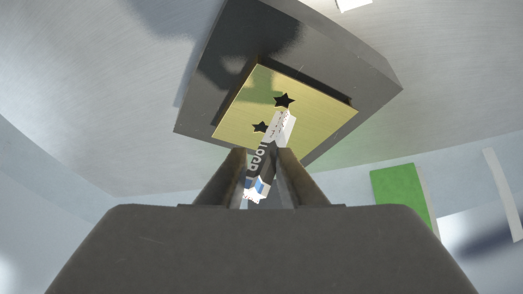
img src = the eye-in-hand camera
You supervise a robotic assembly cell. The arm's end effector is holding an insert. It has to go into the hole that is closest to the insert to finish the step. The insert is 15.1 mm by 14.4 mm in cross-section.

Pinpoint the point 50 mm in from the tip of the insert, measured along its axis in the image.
(263, 167)
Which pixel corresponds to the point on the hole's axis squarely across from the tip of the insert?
(284, 120)
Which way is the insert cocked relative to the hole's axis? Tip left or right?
right
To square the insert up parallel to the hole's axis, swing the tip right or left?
left
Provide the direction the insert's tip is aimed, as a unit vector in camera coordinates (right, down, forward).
[0.32, -0.67, 0.67]
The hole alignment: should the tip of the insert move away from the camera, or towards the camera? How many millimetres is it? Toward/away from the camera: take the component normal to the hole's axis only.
away, 4.3 mm
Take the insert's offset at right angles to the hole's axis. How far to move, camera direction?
4.3 mm away from the camera.
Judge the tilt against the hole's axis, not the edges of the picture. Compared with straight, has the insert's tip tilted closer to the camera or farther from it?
Farther from the camera.
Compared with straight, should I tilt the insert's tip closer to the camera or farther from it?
Closer to the camera.
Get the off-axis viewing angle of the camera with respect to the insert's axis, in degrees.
39°
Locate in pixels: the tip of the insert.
(285, 116)
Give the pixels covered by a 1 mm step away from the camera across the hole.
0.9
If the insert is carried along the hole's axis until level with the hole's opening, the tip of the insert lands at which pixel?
(284, 97)
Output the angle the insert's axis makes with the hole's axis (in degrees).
21°
